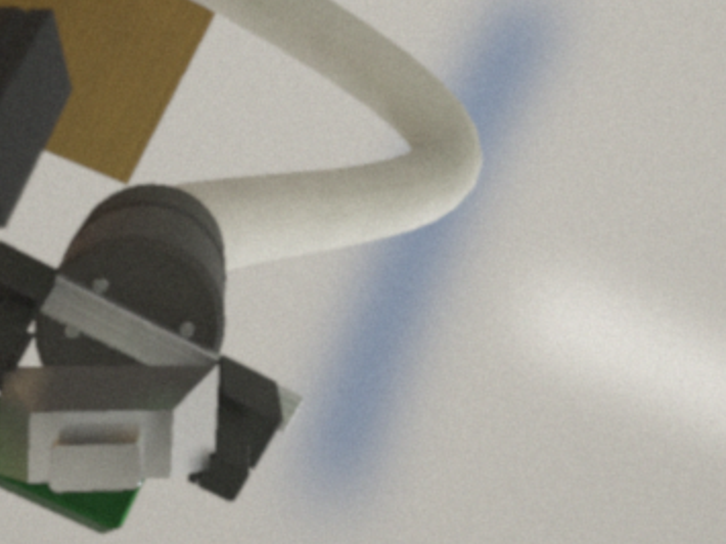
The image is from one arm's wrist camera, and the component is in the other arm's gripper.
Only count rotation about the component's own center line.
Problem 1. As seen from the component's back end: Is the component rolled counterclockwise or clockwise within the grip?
Clockwise

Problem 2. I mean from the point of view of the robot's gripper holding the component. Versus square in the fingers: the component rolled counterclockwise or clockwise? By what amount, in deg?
Clockwise, 28°

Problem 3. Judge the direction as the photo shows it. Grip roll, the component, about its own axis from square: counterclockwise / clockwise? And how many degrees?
Counterclockwise, 28°
